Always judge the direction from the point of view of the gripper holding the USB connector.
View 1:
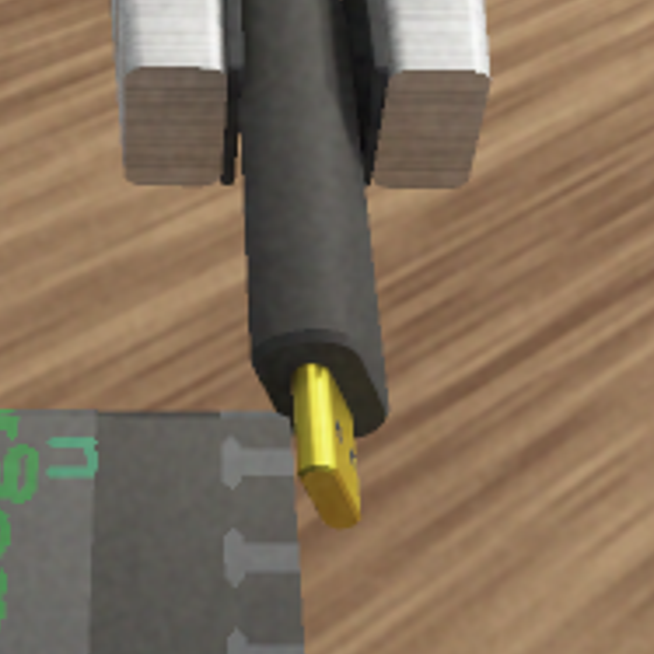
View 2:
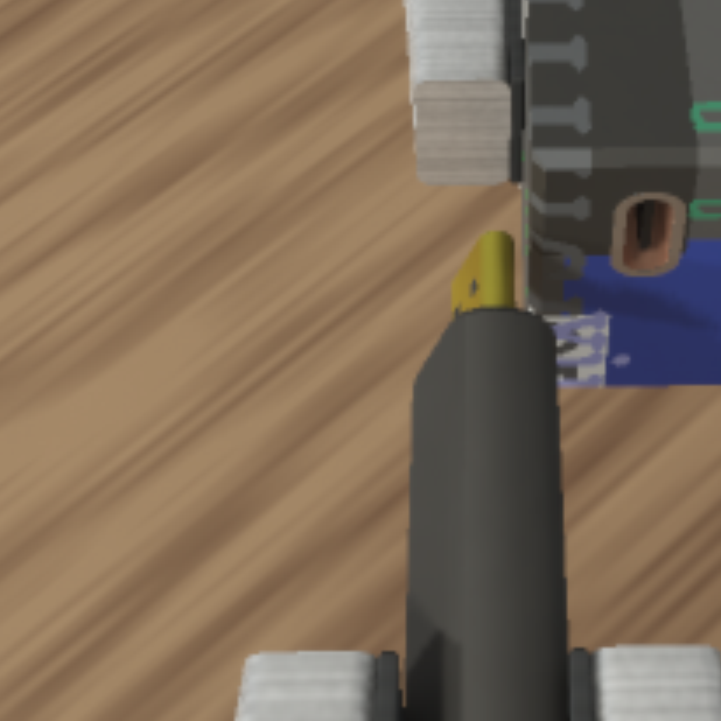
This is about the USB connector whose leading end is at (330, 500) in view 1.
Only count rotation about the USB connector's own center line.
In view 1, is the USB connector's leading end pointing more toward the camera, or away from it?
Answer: toward
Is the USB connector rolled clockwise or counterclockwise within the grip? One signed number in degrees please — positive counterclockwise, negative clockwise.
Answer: -18.7
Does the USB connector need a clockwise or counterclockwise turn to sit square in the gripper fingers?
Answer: counterclockwise
